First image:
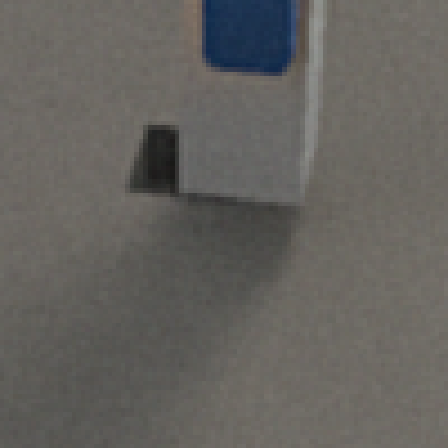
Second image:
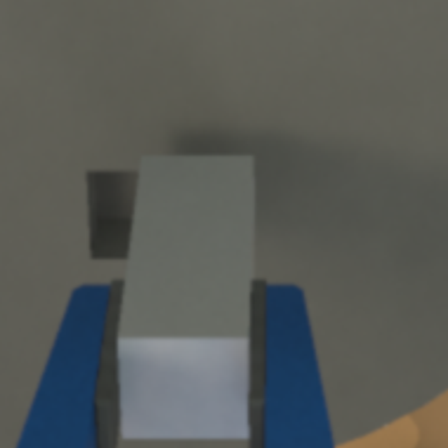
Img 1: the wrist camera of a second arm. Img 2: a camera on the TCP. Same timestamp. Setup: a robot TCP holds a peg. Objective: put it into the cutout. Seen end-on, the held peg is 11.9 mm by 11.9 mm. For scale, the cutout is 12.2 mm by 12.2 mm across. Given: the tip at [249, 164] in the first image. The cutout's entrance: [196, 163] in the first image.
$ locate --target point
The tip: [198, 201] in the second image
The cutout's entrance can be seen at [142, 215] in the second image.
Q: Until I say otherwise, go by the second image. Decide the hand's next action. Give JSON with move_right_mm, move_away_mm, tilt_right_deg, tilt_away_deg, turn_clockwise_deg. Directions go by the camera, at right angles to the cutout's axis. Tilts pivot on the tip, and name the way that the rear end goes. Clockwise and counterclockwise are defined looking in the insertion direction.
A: {"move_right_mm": -6.0, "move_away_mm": 6.9, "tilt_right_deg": 0, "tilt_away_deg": 0, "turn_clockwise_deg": 0}
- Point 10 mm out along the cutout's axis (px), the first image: [198, 79]
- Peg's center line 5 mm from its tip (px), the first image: [250, 121]
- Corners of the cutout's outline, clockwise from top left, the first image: [147, 123], [265, 137], [247, 204], [125, 191]
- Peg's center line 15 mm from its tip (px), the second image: [191, 302]
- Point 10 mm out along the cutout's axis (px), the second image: [134, 279]
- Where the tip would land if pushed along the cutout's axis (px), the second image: [200, 170]
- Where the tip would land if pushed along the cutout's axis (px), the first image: [247, 208]
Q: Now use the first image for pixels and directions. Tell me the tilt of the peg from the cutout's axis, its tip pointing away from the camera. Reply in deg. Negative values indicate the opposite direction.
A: 0
